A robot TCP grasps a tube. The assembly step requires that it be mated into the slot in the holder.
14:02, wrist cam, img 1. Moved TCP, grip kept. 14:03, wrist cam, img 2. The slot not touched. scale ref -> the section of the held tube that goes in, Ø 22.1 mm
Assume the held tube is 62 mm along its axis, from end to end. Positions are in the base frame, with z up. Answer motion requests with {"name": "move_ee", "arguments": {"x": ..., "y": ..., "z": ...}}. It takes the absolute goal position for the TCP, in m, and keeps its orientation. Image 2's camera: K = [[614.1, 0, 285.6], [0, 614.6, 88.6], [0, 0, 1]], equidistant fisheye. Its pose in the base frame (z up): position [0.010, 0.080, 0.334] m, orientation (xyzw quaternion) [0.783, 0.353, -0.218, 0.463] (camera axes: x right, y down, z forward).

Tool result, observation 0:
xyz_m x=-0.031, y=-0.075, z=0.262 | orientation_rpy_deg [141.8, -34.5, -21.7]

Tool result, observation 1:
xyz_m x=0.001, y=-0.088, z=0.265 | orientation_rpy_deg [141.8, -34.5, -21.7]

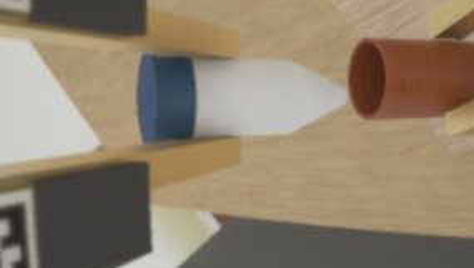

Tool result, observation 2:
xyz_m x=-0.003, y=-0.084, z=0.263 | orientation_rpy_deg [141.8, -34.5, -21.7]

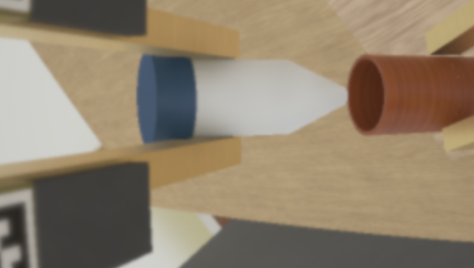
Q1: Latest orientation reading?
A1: [141.8, -34.5, -21.7]
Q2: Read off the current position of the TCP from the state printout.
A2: x=-0.003, y=-0.084, z=0.263
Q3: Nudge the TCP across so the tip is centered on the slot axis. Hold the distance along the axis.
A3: {"name": "move_ee", "arguments": {"x": -0.004, "y": -0.087, "z": 0.262}}
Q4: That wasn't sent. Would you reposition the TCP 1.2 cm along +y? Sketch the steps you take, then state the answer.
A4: Now at x=-0.003, y=-0.084, z=0.263
Move by x=0.000, y=0.012, z=0.000
x: -0.003 + 0.000 = -0.003
y: -0.084 + 0.012 = -0.072
z: 0.263 + 0.000 = 0.263
Answer: {"name": "move_ee", "arguments": {"x": -0.003, "y": -0.072, "z": 0.263}}
